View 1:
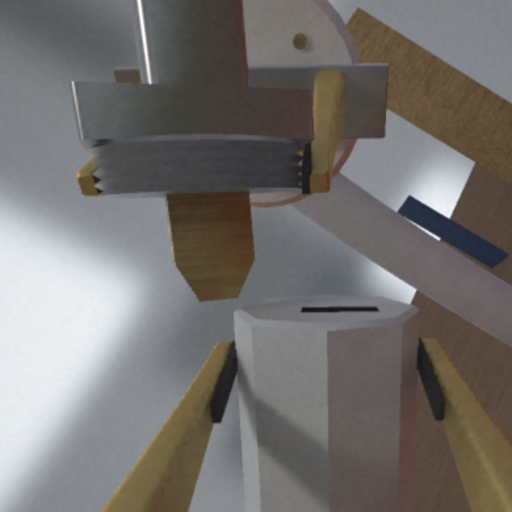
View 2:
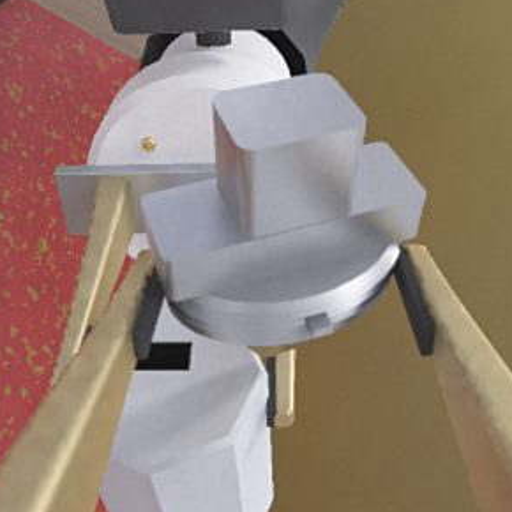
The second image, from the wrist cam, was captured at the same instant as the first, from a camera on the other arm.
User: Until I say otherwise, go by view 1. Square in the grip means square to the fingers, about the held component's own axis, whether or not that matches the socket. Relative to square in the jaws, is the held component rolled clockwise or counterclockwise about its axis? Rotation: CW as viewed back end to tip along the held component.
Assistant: Counterclockwise
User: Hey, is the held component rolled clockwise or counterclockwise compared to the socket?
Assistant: Counterclockwise
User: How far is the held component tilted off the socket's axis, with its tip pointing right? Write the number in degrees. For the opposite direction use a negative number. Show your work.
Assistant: Tip at (218, 298)
50 mm back along its center line: (190, 46)
If it were straight, that would be at (201, 48)
The difference has a component of 9.7 px left
At about 5.15 px/mm, that's 9.7 / 5.15 = 1.9 mm
Its back end leans asin(1.9 / 50) = 2° that way, so its tip points right
=> 2
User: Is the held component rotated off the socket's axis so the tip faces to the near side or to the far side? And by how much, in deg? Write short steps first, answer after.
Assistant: Tip at (218, 298)
50 mm back along its center line: (190, 46)
If it were straight, that would be at (201, 48)
The difference has a component of 1.9 px to the near side
At about 1.89 px/mm, that's 1.9 / 1.89 = 1.0 mm
Its back end leans asin(1.0 / 50) = 1° that way, so its tip points to the far side
=> 1° to the far side
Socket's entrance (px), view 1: (339, 309)
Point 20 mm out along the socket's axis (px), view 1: (339, 217)
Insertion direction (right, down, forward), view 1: [0.01, 0.97, 0.25]
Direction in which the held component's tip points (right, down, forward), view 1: [0.05, 0.96, 0.27]
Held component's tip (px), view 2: (278, 346)
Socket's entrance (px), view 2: (150, 356)
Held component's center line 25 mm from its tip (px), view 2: (282, 264)
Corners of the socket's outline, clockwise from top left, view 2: (112, 342), (192, 341), (189, 370), (106, 371)
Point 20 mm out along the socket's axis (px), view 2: (134, 296)
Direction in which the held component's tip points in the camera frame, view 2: [-0.01, 0.71, 0.71]
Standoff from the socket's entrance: 2.8 mm
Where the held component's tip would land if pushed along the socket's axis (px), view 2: (279, 354)
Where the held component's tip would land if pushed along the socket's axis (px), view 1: (218, 311)
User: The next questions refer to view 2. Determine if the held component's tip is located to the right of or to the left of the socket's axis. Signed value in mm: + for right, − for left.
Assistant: 26.8
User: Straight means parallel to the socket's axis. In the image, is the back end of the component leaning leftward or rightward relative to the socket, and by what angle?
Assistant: Rightward, 2°
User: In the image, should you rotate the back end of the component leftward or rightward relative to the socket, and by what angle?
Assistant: Leftward, 2°
